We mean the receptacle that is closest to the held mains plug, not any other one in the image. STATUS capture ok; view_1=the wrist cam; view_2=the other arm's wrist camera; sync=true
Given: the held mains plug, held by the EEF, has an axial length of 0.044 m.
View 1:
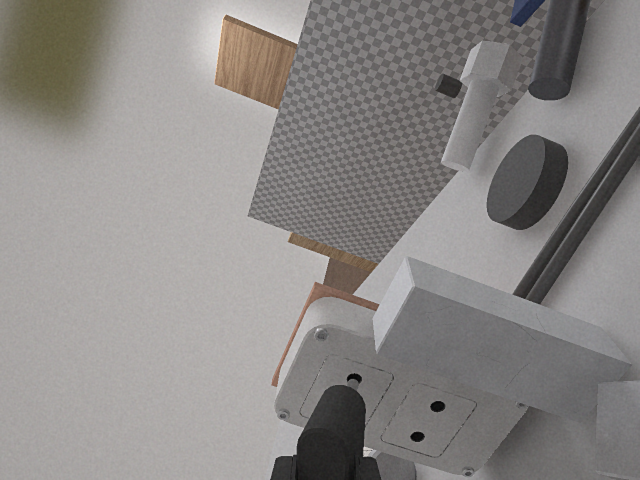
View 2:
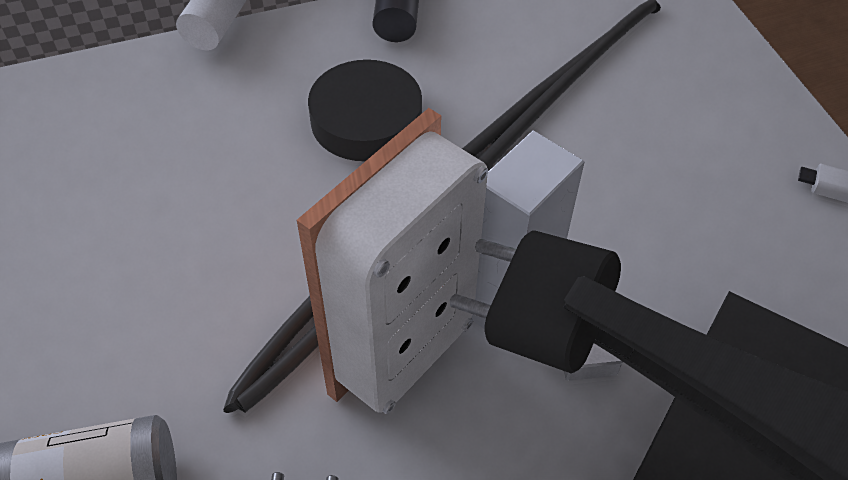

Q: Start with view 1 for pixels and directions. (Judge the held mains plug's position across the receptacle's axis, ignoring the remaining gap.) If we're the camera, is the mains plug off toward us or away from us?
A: toward us
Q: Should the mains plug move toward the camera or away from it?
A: away
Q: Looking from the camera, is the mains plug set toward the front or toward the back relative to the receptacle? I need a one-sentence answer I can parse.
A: It is set toward the front.
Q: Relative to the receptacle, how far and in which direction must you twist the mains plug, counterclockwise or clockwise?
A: Twist it 21° clockwise.
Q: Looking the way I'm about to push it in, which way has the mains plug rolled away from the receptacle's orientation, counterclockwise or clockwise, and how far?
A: Counterclockwise, 21°.
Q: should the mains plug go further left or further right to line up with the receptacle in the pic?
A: further left
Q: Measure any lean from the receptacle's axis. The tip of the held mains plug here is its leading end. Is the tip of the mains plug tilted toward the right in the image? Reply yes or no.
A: yes
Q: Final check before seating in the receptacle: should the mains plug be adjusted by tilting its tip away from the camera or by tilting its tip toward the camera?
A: It should be adjusted by tilting its tip 14° toward the camera.
